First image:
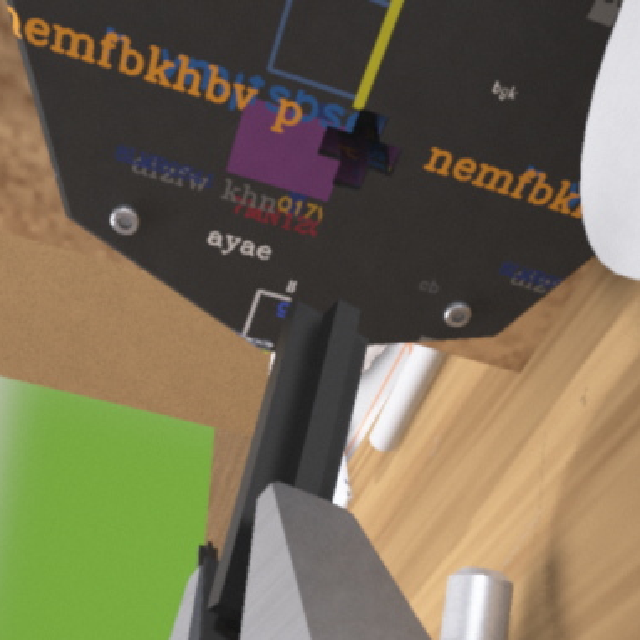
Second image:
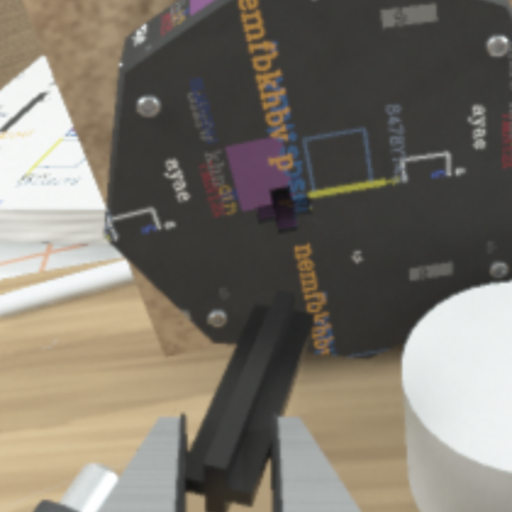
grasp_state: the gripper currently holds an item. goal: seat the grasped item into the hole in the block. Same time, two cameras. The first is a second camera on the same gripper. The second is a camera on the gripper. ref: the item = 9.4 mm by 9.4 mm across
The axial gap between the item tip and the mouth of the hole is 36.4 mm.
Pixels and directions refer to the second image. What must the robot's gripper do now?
Swing the item's rear end 17.9° right and 6.5° farther from the camera, pivoting on its leading end. Turn it 12.8° counterclockwise, as seen from its rear end. Shift the item 2.9 mm right and 4.5 mm farther from the camera. Then slide it straight in.
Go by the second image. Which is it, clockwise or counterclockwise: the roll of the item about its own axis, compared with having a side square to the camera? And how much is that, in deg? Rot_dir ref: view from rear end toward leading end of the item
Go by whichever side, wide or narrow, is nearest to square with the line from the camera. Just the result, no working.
13.9° counterclockwise
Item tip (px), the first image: (327, 326)
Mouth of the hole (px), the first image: (359, 151)
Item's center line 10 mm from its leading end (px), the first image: (309, 400)
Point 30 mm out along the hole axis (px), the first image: (372, 283)
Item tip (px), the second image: (284, 315)
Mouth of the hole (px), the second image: (284, 210)
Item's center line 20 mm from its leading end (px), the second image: (250, 401)
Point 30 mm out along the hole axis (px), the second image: (302, 308)
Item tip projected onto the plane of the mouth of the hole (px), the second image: (265, 193)
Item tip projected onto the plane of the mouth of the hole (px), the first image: (320, 160)
